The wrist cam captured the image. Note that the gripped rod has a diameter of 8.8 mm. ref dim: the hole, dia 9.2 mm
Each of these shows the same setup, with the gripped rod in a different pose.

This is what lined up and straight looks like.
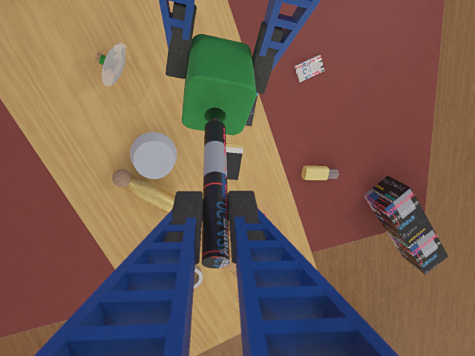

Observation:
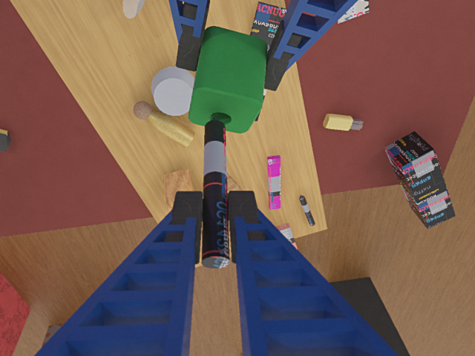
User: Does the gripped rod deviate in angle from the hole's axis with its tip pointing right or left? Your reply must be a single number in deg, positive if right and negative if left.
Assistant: -6

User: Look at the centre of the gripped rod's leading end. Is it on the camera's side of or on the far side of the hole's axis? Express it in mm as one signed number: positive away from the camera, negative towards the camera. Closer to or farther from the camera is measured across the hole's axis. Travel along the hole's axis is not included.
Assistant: -1.3

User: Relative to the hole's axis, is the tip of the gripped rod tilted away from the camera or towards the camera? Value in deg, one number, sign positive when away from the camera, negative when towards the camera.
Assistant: 17

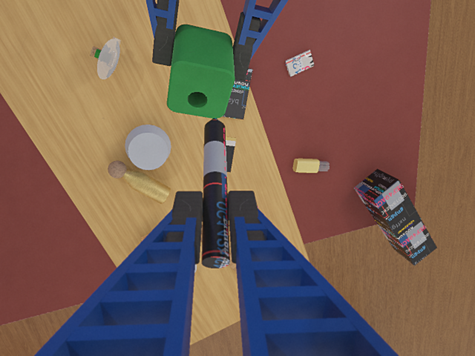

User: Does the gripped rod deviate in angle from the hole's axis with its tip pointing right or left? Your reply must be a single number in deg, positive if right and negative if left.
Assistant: 0

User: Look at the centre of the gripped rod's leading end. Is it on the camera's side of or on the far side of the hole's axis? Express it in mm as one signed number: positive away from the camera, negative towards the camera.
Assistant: -3.8

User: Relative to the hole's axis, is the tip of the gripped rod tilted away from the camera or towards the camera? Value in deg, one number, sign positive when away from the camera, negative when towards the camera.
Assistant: 0

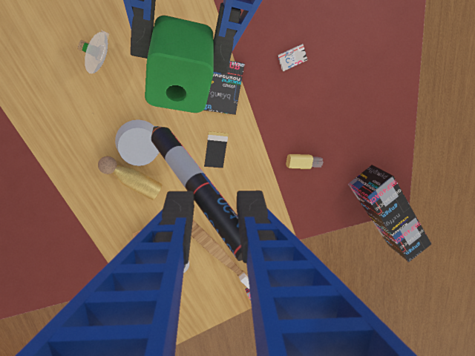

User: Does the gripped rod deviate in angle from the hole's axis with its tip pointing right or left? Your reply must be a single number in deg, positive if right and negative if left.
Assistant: -32

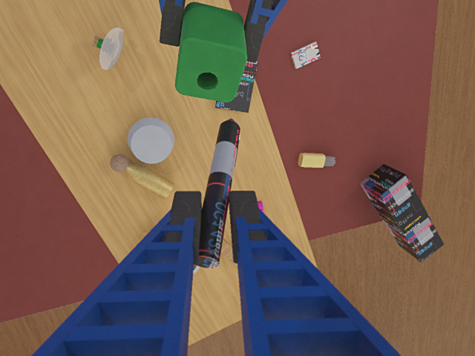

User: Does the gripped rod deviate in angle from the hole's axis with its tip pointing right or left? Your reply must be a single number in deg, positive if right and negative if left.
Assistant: 9

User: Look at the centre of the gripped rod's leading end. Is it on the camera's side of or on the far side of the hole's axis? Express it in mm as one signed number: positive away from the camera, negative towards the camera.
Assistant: 6.8

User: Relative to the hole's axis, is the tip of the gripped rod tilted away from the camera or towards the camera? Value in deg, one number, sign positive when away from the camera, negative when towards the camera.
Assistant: 0

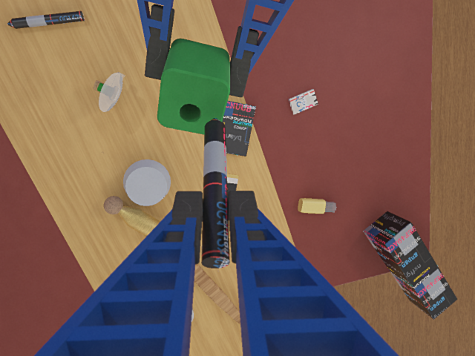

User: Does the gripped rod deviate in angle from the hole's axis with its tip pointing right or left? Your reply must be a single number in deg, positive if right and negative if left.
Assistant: -3

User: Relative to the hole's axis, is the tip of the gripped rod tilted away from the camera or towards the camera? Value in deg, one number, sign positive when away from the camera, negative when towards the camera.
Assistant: -8

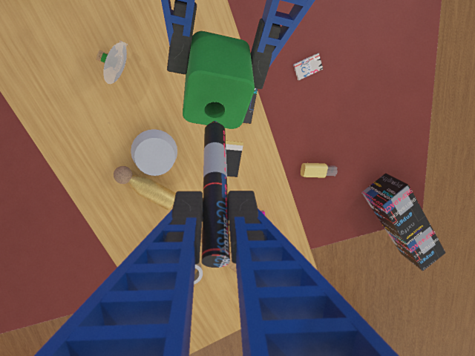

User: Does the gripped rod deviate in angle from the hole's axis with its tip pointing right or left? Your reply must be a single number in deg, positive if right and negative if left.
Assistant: 0

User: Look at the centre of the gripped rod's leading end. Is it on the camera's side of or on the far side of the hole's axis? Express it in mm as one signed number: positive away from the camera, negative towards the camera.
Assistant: -0.1

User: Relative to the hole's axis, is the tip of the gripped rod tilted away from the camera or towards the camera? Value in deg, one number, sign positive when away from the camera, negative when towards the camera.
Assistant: 2

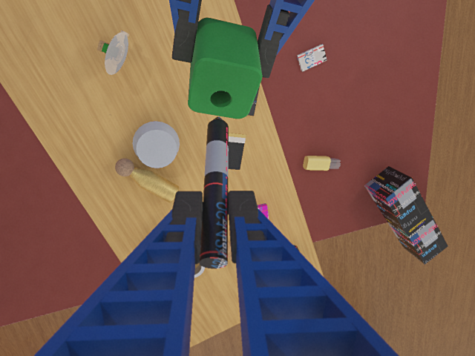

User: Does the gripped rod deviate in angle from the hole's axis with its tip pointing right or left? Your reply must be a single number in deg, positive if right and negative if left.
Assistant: 2

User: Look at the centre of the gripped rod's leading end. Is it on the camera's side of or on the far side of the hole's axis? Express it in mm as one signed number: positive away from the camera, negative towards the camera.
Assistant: 2.7

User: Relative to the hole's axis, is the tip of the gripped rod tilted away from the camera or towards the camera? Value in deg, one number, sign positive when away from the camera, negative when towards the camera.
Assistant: 0
